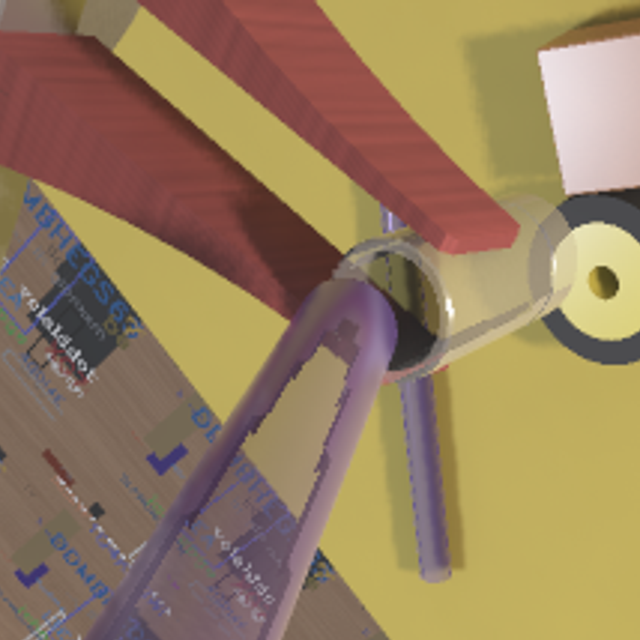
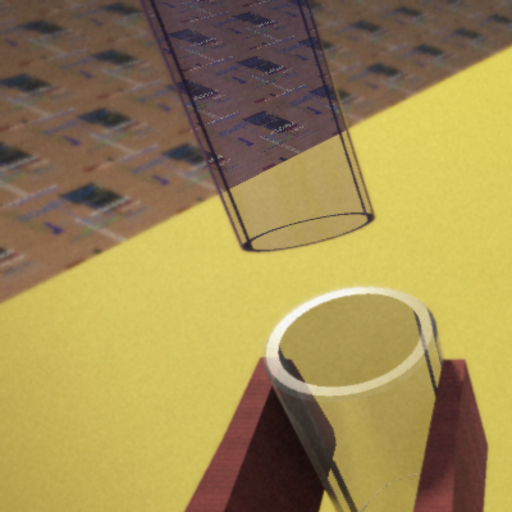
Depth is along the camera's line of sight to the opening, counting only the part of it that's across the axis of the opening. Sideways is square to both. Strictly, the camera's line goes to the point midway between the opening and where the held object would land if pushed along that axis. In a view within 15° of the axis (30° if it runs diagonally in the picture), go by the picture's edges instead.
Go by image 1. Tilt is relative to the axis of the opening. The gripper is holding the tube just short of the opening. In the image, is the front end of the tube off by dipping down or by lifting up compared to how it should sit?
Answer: up
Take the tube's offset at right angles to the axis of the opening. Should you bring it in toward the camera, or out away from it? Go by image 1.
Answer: Out away from it
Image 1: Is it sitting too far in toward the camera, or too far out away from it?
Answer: Too far in toward the camera
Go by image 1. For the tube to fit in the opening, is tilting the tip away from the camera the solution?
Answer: No
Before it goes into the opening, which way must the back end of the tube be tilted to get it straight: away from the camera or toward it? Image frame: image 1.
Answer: The back end must be tilted 18.6° away from the camera.
